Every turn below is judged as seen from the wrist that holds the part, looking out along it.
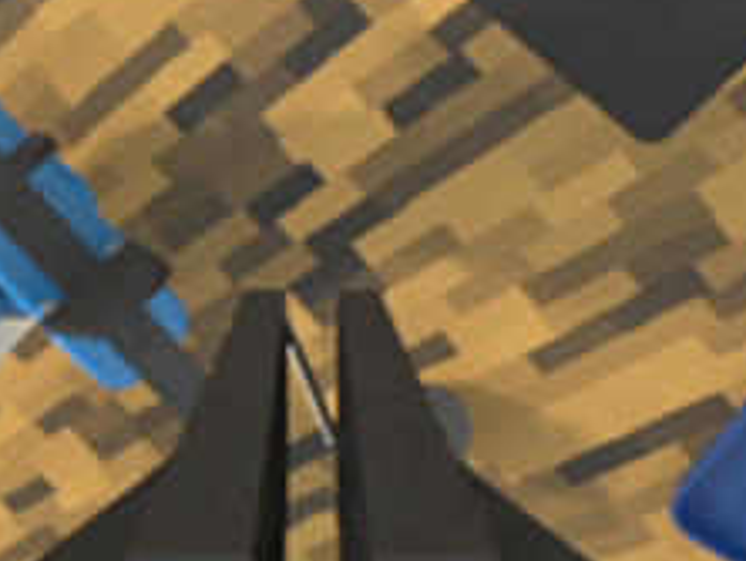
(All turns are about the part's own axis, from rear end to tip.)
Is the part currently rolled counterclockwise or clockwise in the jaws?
Counterclockwise

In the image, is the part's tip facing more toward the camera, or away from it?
Away

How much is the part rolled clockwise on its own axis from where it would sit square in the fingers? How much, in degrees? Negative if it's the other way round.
-23
